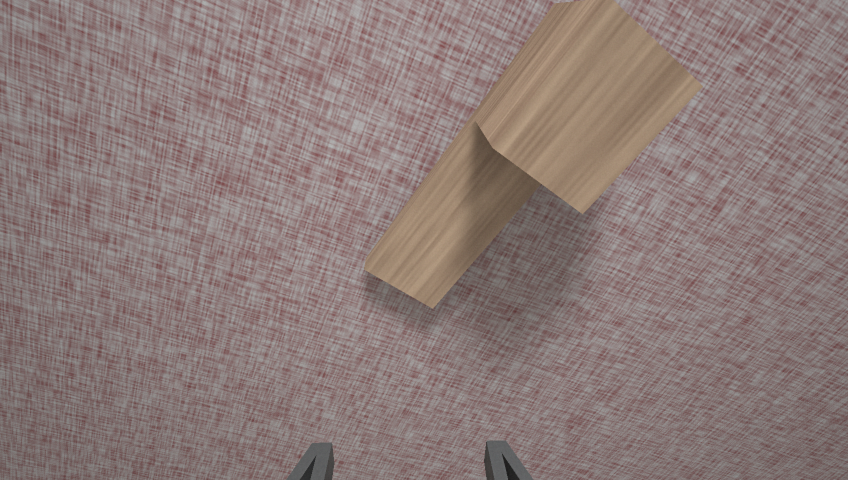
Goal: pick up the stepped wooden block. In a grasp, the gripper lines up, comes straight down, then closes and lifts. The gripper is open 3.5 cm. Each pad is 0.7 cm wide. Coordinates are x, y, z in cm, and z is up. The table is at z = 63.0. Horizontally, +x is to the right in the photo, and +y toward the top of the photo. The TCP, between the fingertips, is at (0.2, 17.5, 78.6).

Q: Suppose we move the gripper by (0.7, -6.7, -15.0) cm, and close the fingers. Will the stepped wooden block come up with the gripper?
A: No.

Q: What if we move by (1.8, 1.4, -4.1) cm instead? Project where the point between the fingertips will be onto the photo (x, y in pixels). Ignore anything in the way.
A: (468, 298)

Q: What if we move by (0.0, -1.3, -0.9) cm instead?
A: (410, 452)

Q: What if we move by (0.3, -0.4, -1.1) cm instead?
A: (422, 423)

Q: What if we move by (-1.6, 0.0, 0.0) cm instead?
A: (340, 453)

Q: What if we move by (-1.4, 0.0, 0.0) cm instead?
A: (347, 453)
